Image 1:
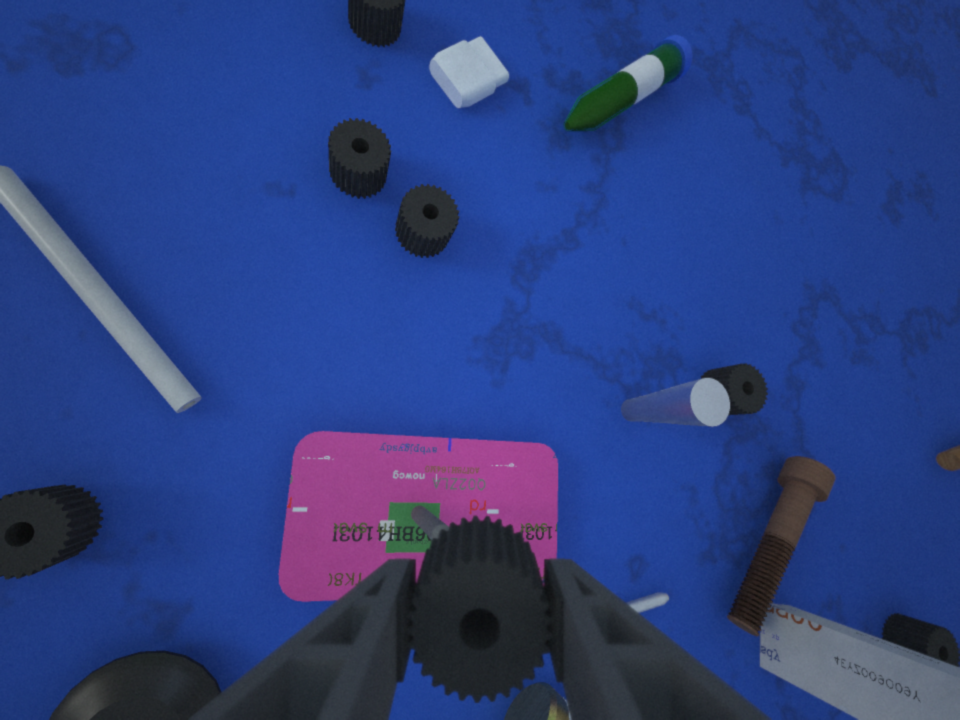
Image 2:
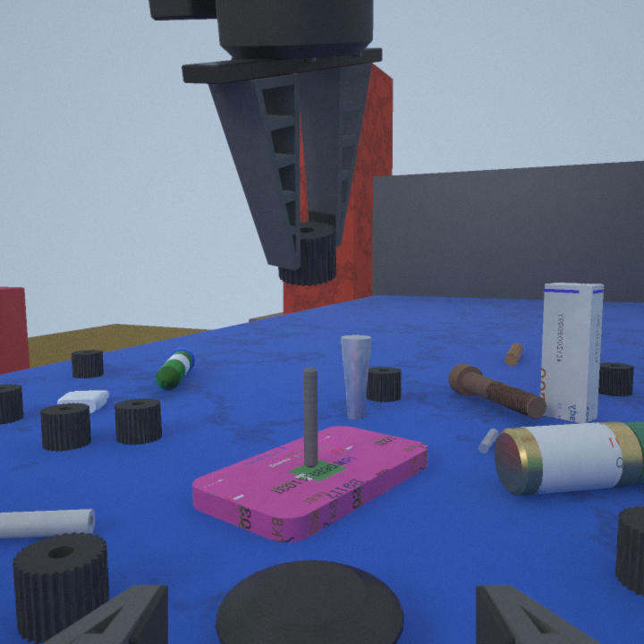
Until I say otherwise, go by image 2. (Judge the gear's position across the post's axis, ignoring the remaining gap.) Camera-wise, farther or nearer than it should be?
Nearer
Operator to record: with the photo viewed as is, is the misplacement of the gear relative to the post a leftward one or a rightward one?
Leftward
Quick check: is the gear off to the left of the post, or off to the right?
It's off to the left.
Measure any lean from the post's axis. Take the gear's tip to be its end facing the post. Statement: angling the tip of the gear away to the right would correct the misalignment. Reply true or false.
false
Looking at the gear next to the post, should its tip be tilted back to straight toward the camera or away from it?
Its tip should be tilted back toward the camera.
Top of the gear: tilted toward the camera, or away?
Toward
